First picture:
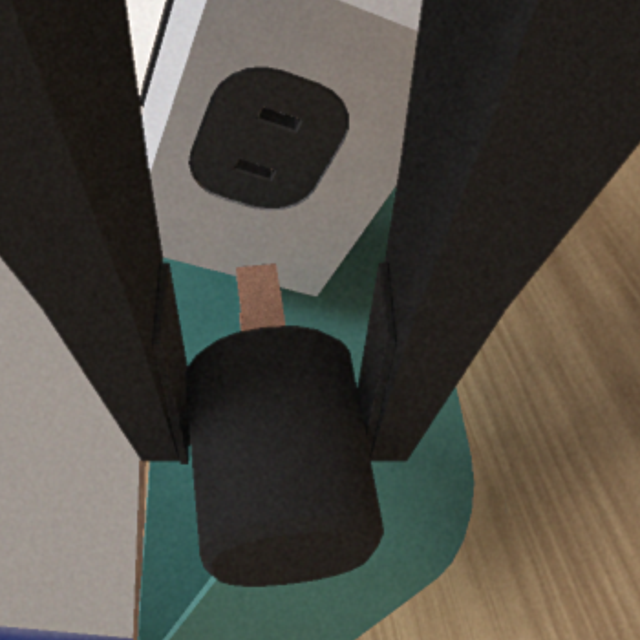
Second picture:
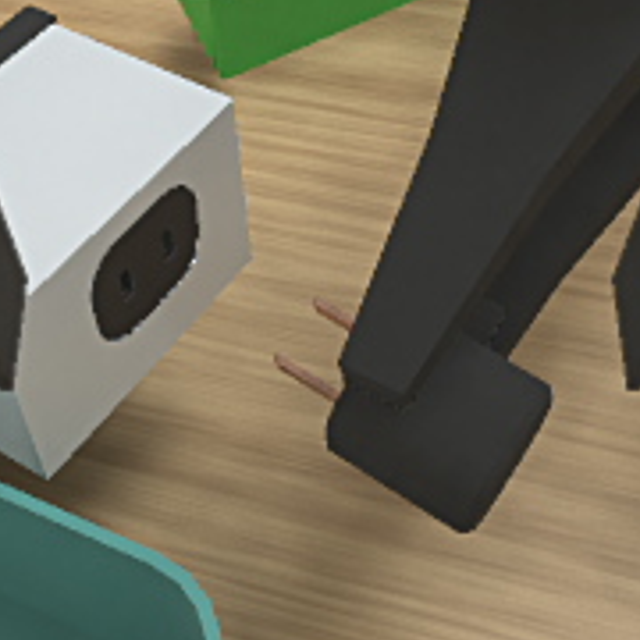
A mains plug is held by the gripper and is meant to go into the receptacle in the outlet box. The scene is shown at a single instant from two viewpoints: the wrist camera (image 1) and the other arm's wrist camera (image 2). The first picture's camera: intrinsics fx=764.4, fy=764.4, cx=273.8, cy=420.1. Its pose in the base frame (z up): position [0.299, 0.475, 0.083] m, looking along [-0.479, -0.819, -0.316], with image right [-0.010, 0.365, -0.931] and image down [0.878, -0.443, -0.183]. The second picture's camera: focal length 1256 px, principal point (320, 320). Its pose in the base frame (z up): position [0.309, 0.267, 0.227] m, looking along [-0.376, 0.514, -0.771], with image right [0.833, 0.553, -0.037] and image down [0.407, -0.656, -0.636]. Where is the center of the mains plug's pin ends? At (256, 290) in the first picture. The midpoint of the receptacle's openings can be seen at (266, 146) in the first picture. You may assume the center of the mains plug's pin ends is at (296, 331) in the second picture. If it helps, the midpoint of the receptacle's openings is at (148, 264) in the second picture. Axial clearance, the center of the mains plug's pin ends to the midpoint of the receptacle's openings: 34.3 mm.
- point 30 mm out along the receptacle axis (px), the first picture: (264, 272)
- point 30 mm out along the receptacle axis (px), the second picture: (276, 327)
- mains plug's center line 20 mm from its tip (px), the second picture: (388, 388)
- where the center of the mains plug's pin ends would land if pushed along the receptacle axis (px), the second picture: (148, 258)
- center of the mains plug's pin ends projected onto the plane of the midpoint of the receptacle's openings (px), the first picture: (260, 142)

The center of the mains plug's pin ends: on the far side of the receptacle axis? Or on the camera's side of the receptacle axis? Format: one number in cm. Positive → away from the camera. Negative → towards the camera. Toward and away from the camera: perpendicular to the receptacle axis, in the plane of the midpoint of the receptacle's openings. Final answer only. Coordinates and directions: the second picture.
-0.10

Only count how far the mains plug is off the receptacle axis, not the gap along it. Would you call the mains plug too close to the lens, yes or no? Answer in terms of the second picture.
Yes

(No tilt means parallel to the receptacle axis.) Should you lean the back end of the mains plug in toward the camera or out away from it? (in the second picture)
toward

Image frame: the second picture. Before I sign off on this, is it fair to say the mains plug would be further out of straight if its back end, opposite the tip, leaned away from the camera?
Yes

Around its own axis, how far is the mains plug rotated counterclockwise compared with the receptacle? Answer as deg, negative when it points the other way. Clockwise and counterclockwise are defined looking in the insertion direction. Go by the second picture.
21

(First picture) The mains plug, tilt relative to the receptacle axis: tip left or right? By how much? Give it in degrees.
left, 8°

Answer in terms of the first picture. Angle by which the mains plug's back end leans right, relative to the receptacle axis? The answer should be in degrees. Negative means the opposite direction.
8
